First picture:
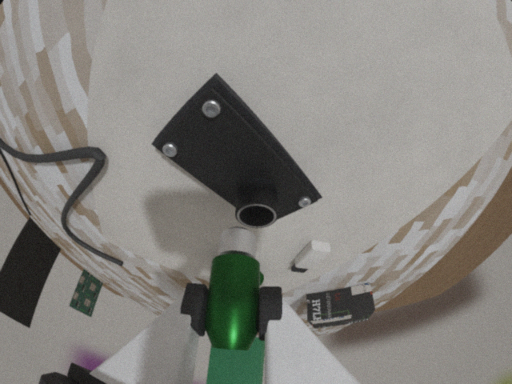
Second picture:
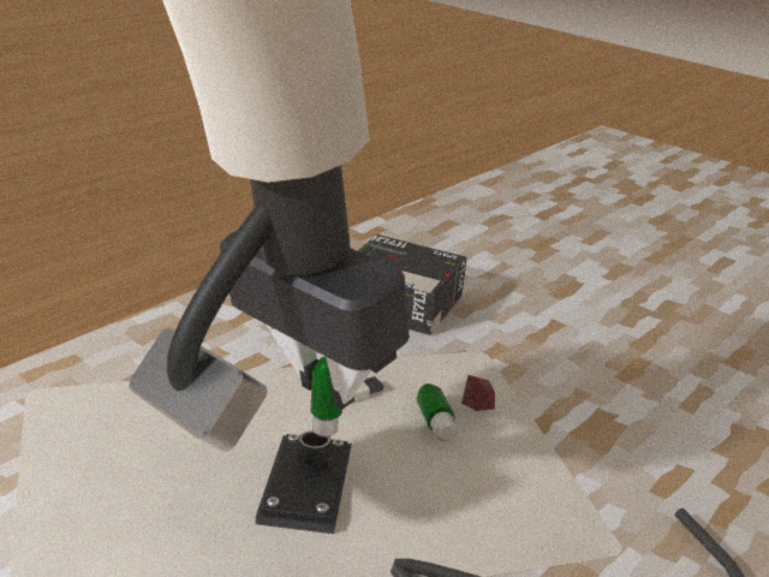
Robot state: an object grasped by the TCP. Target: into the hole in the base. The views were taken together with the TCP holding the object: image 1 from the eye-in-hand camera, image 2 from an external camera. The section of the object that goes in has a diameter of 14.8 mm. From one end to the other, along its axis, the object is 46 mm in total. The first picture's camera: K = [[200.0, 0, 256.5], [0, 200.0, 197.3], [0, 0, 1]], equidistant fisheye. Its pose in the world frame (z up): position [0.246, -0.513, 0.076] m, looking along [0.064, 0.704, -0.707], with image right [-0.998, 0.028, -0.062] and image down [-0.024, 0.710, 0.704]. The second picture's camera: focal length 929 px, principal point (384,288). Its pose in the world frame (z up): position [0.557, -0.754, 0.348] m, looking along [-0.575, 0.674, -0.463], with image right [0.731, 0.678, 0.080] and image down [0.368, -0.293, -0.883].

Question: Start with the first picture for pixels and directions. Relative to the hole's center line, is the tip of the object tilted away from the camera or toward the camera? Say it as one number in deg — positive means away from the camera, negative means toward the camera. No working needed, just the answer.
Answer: 0

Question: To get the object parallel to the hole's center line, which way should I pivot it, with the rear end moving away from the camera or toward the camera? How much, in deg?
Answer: 0 deg

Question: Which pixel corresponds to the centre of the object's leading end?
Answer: (238,233)

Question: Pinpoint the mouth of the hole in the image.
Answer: (256,216)

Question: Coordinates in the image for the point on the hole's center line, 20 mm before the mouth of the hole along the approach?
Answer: (255,258)

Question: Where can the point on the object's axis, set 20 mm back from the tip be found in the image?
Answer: (234,278)

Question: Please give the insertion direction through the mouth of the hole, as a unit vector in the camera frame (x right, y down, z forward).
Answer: [0.02, -0.74, 0.67]

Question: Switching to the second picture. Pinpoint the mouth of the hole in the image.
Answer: (314,439)

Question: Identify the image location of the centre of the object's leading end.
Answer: (324,432)

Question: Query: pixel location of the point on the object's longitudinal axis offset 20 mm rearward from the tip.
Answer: (327,401)

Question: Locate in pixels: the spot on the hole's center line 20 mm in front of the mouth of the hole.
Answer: (316,409)

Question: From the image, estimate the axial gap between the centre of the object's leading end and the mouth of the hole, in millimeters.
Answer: 8 mm

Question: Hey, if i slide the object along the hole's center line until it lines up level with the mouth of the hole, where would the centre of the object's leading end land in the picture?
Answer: (324,444)

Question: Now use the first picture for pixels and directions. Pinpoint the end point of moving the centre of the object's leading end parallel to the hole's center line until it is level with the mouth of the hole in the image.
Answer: (239,217)
